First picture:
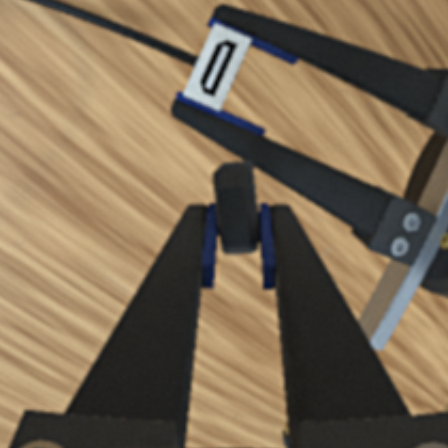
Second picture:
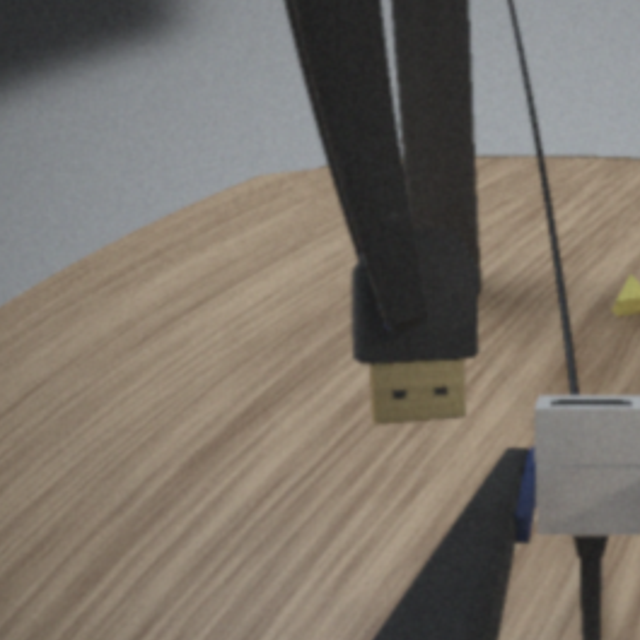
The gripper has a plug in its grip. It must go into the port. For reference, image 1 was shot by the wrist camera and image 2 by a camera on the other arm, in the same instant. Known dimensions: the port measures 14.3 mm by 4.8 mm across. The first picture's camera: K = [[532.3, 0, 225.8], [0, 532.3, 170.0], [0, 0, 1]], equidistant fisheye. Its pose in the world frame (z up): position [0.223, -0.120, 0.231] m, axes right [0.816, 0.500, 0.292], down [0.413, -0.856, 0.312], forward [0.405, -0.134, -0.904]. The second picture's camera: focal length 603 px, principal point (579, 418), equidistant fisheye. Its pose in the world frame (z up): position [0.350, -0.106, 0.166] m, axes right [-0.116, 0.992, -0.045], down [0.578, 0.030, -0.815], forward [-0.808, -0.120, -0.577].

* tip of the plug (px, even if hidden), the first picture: (242, 194)
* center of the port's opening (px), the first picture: (216, 66)
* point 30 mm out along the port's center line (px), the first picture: (211, 59)
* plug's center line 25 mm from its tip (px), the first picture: (234, 213)
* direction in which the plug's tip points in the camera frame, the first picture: [0.09, -0.11, 0.99]
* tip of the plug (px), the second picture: (417, 419)
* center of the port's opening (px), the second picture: (591, 402)
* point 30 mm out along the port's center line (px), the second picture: (591, 230)
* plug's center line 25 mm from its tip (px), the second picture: (414, 252)
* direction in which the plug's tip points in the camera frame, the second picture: [0.00, 0.98, 0.18]
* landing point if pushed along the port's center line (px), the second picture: (418, 429)
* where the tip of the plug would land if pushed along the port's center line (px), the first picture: (241, 193)
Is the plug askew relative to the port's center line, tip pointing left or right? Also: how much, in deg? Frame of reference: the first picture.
right, 4 degrees
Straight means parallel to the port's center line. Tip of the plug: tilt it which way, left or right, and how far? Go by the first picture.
4° to the left
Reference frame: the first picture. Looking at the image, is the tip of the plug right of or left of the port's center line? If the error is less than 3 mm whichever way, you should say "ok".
right
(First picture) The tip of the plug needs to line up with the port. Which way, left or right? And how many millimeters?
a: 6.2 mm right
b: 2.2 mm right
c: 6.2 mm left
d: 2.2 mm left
c
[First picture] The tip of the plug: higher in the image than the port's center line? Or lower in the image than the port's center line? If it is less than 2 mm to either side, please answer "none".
lower
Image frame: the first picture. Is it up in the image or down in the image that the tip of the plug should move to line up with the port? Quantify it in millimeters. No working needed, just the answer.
up, 31.3 mm
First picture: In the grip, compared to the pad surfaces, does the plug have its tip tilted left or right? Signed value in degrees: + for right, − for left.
+4
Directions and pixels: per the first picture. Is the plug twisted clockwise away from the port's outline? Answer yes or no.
No
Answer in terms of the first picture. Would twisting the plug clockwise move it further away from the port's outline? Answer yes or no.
No
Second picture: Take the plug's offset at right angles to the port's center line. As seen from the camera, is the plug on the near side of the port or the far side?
near
